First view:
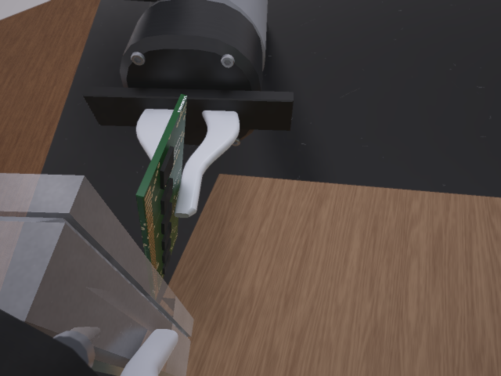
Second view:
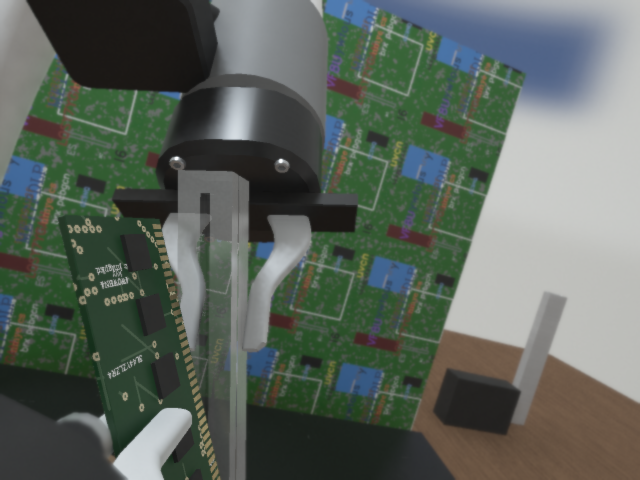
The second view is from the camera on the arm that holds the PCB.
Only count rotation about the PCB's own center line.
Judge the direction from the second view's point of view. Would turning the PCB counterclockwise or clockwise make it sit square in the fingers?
Clockwise
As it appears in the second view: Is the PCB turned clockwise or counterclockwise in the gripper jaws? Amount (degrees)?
Counterclockwise, 14 degrees
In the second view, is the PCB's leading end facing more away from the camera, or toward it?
Away
